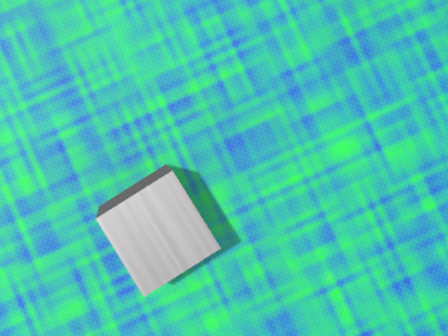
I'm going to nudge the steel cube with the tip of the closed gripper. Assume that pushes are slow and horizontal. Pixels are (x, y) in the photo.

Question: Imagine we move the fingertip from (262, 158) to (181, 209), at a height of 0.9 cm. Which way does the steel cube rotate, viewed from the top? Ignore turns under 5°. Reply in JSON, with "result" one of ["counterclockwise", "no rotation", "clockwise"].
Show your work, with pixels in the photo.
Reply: In the photo, it goes mostly left.
The center of mass is at (155, 225).
The push's line passes through the center of mass.
Pushing left, through the center of mass, slides it with almost no turn.
Answer: {"result": "no rotation"}
